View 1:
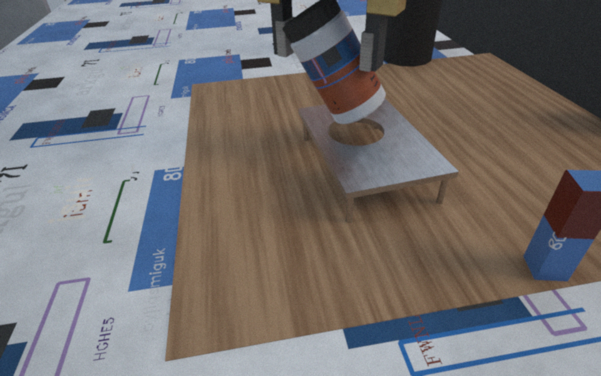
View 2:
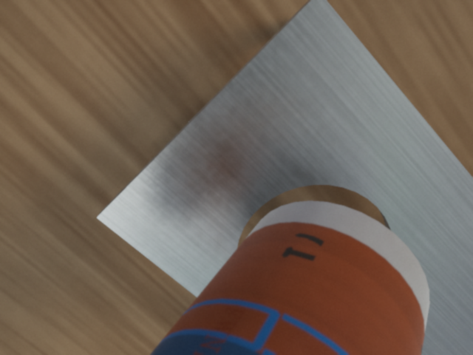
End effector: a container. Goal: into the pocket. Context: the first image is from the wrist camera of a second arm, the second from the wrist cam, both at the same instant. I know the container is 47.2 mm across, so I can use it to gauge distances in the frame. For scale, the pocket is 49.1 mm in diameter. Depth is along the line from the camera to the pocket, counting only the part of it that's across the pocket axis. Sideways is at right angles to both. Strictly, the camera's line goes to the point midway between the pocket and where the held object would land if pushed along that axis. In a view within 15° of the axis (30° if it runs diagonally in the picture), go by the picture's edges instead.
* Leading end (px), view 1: x=360, y=108
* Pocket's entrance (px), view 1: x=355, y=130
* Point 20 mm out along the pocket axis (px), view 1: x=357, y=109
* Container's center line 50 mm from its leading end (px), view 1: x=332, y=56
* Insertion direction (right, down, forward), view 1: [0.04, 0.78, 0.62]
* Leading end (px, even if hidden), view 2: x=332, y=274
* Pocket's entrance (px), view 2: x=314, y=257
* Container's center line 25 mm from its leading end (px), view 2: x=297, y=348
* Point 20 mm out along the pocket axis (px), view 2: x=328, y=298
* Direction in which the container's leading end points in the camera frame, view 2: [0.48, -0.45, 0.75]
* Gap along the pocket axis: 18.4 mm
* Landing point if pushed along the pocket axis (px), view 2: x=318, y=239
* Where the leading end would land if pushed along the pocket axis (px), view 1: x=359, y=127
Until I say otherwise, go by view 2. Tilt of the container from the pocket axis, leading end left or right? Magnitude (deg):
Right, 31°
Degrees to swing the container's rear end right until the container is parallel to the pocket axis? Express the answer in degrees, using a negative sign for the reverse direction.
31
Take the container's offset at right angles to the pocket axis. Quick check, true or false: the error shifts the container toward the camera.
True
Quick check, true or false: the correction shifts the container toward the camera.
False
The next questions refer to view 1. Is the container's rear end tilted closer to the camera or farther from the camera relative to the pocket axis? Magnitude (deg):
Farther, 3°
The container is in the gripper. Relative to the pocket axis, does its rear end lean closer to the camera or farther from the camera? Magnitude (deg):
Farther, 3°
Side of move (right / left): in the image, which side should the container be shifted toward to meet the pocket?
Left
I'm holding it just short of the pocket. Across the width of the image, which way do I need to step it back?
To the left.
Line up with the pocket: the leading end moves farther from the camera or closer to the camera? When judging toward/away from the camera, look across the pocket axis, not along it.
Closer
